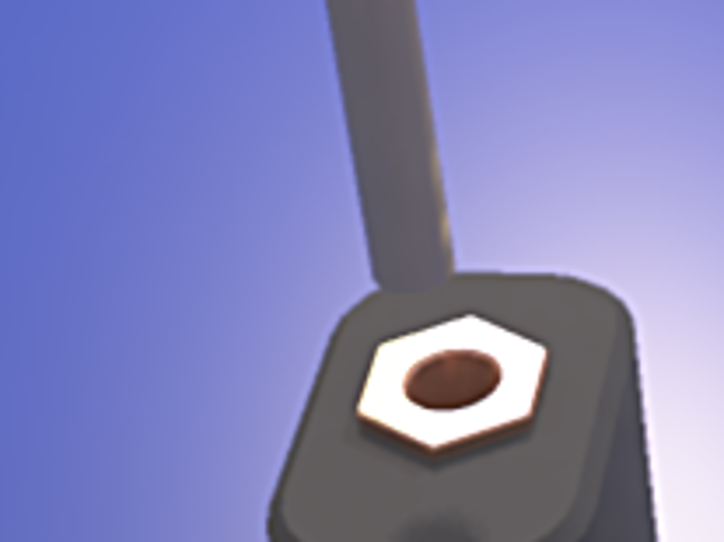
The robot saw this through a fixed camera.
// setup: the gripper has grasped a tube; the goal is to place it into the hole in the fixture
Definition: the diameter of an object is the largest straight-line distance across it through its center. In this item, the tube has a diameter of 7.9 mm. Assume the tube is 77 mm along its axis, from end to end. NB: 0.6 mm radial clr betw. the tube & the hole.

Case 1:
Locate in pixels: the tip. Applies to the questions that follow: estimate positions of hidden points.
(413, 267)

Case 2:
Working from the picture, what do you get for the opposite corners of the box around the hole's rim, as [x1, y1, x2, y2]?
[405, 349, 499, 410]

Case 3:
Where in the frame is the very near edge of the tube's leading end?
(417, 293)

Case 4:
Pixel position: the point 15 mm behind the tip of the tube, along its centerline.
(393, 140)

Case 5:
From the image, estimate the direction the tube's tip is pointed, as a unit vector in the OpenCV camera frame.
[0.00, 0.83, 0.56]

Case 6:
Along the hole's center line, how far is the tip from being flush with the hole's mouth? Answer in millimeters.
15.7 mm

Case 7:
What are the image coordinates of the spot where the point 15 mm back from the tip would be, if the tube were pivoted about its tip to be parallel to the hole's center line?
(393, 140)

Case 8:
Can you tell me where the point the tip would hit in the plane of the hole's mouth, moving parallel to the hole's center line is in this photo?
(433, 393)

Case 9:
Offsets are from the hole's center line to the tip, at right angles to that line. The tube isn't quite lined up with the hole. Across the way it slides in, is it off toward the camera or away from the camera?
toward

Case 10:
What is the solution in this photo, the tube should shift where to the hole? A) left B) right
B

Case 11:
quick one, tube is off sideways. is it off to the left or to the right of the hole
to the left
